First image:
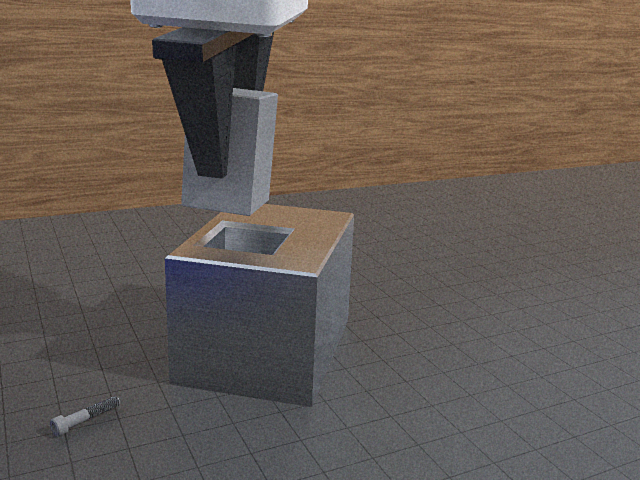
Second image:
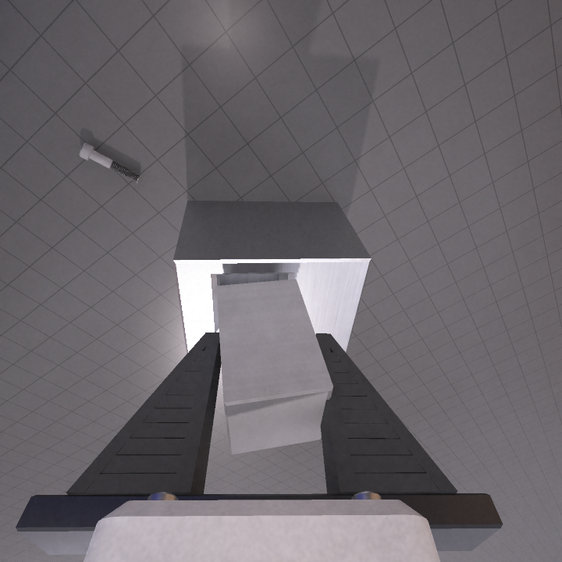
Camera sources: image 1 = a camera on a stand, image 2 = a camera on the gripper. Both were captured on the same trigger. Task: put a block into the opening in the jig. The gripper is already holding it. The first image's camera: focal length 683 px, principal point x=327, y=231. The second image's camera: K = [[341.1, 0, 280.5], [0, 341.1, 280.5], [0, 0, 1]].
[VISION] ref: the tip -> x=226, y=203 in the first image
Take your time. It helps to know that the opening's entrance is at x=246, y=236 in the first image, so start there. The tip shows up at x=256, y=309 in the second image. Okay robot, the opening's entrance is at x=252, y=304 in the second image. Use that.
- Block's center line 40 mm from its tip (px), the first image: x=234, y=99
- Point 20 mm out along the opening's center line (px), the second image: x=255, y=341
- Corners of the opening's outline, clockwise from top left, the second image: x=216, y=277, x=289, y=276, x=284, y=328, x=219, y=330
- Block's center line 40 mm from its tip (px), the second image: x=276, y=413
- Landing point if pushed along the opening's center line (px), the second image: x=254, y=288
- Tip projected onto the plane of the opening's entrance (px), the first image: x=226, y=233

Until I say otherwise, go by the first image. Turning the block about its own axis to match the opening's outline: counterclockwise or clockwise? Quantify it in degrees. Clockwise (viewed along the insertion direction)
Clockwise, 2°

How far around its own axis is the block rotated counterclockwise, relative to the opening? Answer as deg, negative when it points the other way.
2

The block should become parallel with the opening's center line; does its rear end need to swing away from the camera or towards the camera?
Towards

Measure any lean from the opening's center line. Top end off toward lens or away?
away

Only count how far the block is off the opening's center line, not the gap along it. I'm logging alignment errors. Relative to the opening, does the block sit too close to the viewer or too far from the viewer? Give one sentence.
It sits too far from the viewer.

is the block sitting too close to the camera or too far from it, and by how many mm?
too far from the camera, 3.4 mm

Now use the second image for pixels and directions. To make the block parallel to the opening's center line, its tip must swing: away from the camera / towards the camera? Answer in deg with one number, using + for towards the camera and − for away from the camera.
-3

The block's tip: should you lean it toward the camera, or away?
away
